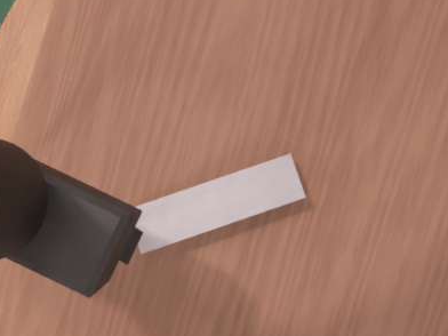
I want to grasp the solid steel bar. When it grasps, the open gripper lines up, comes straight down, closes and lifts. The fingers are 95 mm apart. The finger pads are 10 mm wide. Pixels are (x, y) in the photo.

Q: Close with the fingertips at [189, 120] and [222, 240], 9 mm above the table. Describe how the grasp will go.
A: It's held firmly, and lifts cleanly.
